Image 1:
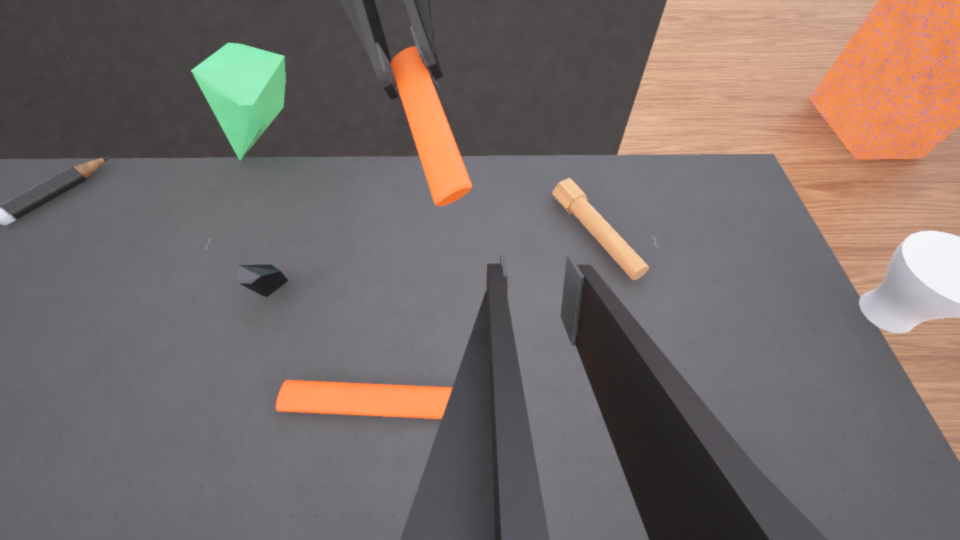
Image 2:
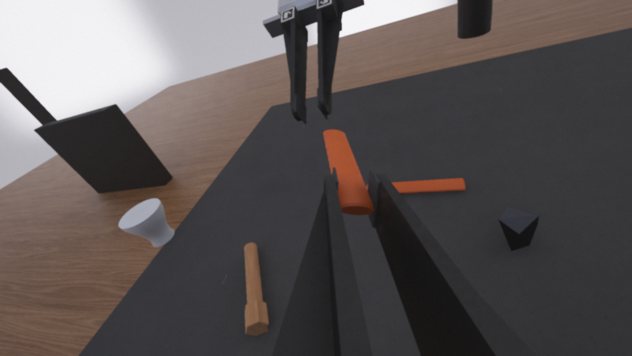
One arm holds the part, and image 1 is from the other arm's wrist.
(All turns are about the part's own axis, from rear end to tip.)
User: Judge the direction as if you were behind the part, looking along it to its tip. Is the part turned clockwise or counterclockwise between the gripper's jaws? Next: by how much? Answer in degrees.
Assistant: clockwise, 6°

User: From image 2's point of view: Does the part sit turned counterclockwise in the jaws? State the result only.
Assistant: no

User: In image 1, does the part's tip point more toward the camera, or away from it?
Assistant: toward

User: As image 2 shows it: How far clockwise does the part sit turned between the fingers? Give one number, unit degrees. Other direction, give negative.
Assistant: 6
